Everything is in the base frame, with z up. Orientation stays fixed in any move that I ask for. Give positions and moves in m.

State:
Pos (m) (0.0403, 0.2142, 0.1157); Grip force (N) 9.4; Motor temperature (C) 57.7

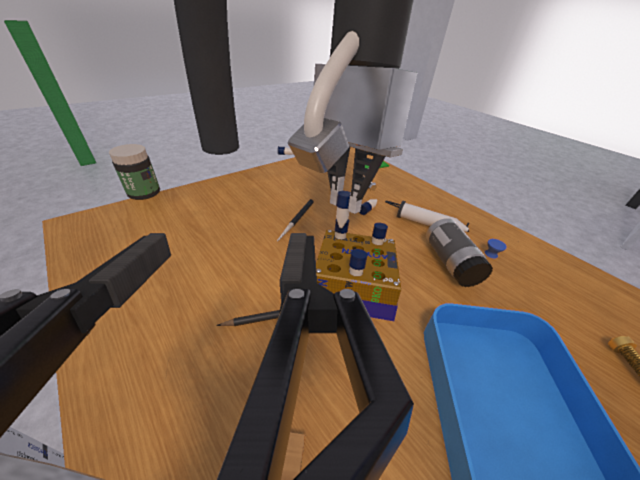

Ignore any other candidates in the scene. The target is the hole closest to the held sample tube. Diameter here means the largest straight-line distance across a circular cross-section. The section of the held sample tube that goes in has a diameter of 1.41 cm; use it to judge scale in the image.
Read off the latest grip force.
9.4 N

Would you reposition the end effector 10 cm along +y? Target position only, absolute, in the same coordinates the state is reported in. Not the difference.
(0.0403, 0.3142, 0.1157)
